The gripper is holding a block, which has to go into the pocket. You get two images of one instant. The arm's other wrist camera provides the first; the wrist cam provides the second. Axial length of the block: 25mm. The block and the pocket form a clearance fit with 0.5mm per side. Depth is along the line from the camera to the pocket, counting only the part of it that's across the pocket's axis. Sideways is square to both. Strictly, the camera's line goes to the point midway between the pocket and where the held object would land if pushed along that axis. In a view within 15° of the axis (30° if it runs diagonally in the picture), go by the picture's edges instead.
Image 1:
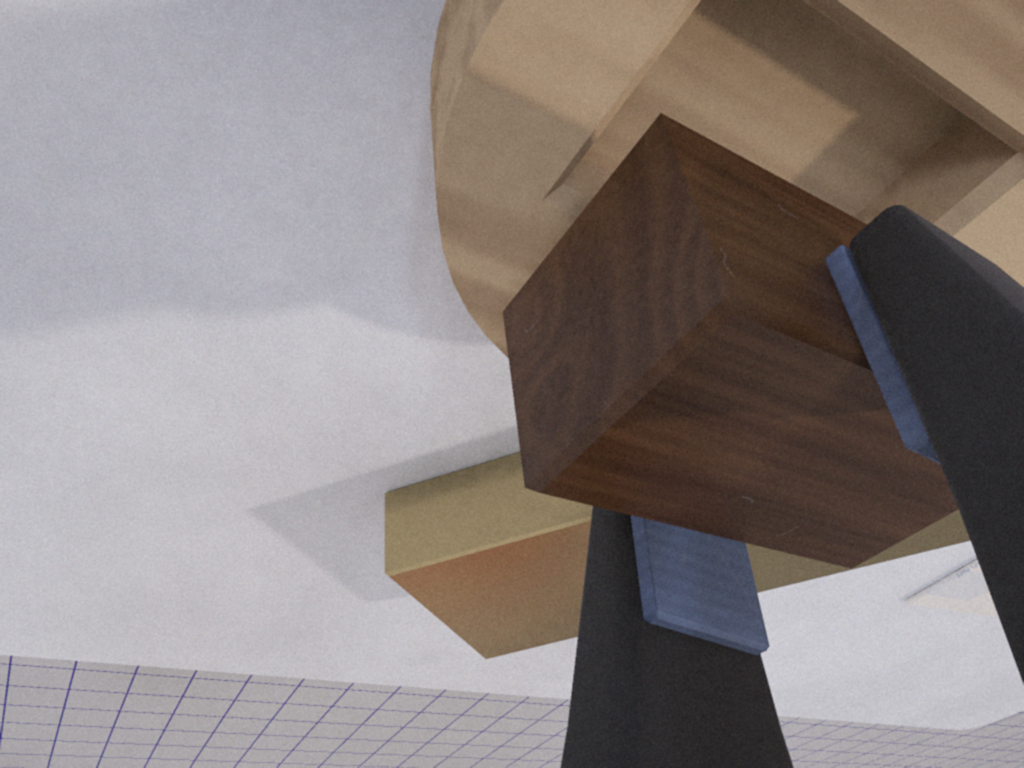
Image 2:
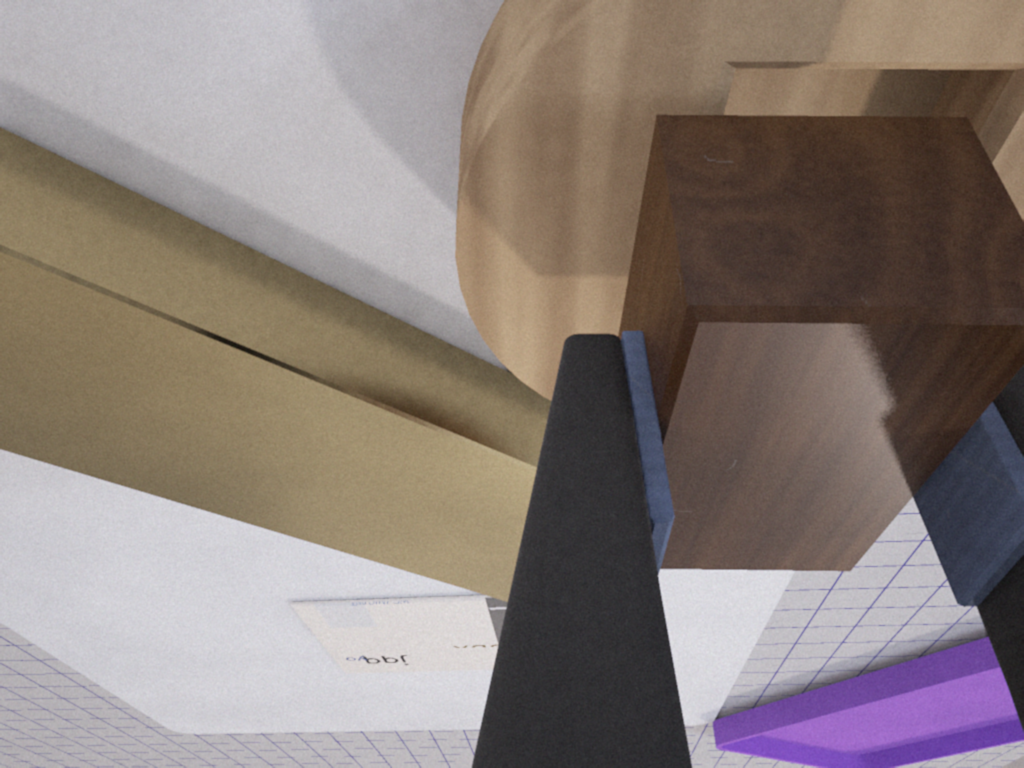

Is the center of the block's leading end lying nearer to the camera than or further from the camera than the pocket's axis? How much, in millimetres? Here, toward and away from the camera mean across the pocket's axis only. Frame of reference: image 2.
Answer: 8.4 mm nearer
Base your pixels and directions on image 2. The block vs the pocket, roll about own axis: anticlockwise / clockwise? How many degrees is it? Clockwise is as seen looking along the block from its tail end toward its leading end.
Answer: 0 degrees
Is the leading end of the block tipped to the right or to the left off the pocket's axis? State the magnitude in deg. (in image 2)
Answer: 1 degree right
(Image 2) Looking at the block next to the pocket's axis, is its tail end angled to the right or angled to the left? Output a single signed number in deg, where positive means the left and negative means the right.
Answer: 1
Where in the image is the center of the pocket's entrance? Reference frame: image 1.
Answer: [799, 178]
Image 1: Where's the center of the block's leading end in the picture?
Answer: [735, 288]
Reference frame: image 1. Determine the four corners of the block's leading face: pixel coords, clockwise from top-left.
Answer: [659, 119], [950, 274], [785, 402], [512, 303]
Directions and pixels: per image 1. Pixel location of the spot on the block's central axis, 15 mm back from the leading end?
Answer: [774, 390]
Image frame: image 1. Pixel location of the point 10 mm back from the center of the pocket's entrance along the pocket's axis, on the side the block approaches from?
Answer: [829, 233]
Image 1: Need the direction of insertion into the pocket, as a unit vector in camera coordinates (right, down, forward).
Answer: [-0.10, -0.77, 0.63]
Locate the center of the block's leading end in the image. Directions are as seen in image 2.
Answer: [748, 285]
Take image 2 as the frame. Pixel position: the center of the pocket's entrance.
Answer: [810, 248]
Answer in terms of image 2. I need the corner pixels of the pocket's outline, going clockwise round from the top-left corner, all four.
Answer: [739, 79], [1022, 80], [858, 363], [664, 363]
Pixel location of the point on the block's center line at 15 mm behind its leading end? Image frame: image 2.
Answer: [772, 391]
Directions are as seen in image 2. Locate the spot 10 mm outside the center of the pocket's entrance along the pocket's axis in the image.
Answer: [829, 307]
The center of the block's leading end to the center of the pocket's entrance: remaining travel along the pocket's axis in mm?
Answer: 10.5 mm
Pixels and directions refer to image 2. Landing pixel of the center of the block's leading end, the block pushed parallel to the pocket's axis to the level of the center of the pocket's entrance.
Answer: [733, 222]
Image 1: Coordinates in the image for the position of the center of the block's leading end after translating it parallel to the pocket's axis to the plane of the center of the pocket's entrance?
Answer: [711, 230]
